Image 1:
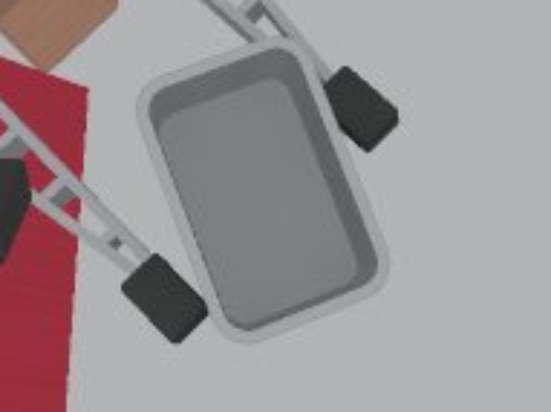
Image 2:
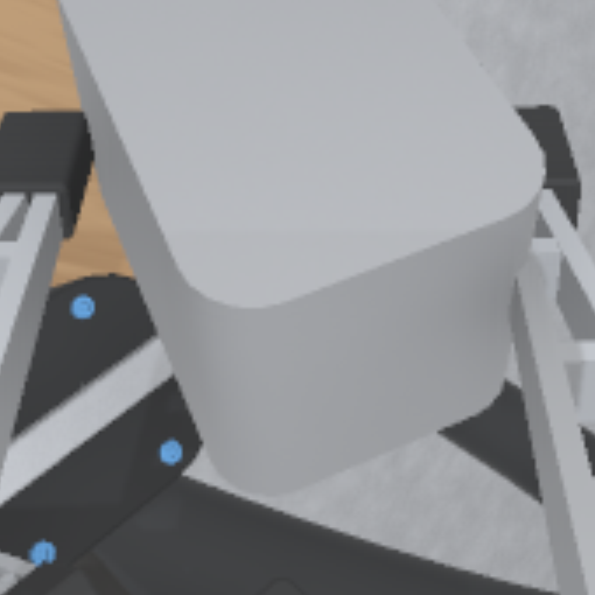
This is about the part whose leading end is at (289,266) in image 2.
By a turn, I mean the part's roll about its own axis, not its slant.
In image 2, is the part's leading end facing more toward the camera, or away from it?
Away
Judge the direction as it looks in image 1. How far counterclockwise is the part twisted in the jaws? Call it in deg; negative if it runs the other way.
-24
